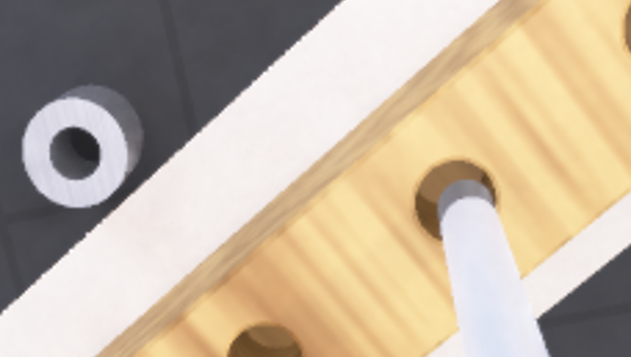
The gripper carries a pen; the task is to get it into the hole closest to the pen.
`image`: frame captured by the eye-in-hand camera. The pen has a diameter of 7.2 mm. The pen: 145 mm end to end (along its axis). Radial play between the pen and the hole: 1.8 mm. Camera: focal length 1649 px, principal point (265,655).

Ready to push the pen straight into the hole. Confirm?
Yes. It's lined up and straight, so push it straight in.
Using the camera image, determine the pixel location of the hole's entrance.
(455,202)
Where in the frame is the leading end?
(464,206)
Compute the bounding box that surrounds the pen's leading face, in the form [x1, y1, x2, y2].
[445, 185, 484, 225]
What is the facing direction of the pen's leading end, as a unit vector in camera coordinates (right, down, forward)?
[0.06, -0.42, 0.90]
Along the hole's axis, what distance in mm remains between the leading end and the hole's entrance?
Hard to tell from nearly end-on: roughly 0 to 17 mm. A look from the side would help.
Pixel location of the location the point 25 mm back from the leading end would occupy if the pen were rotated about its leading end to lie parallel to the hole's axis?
(475,243)
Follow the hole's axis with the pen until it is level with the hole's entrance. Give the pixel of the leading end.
(463,202)
